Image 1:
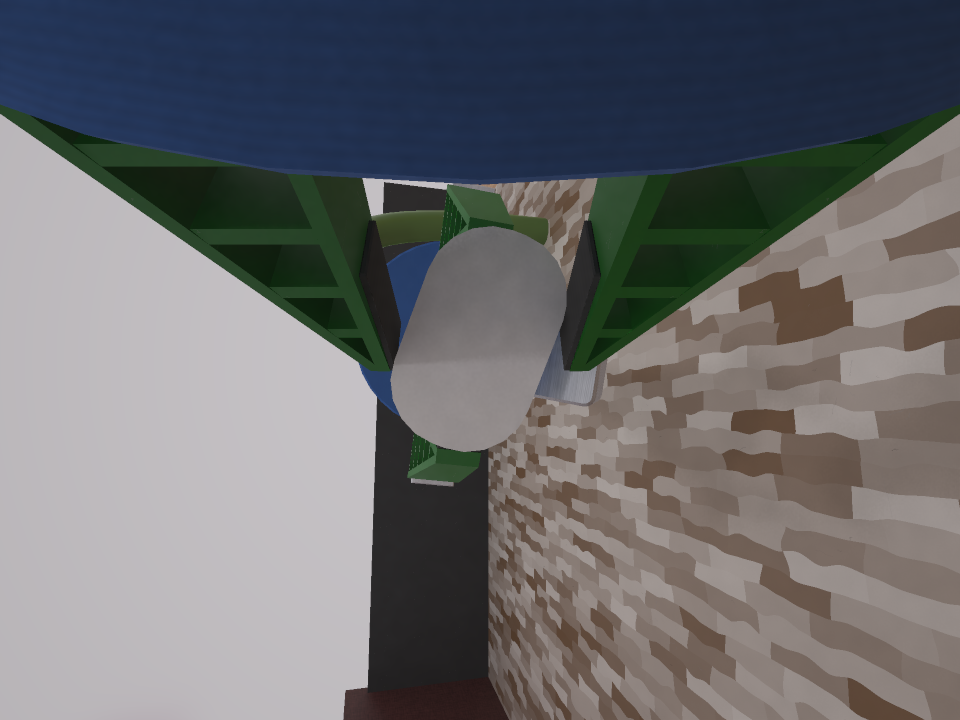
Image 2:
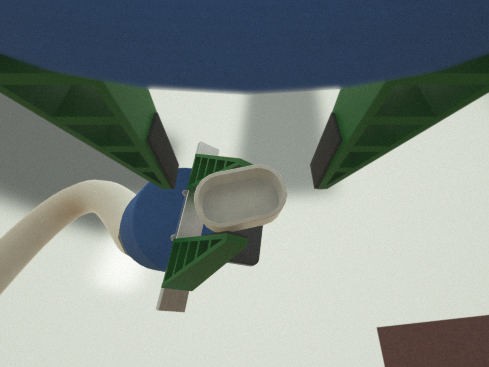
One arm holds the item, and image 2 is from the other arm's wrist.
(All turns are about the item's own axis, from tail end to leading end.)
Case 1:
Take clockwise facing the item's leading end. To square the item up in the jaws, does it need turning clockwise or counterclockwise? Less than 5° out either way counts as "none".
clockwise
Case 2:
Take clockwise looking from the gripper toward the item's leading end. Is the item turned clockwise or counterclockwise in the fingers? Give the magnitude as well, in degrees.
clockwise, 21°
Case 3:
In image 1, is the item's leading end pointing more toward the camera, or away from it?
away
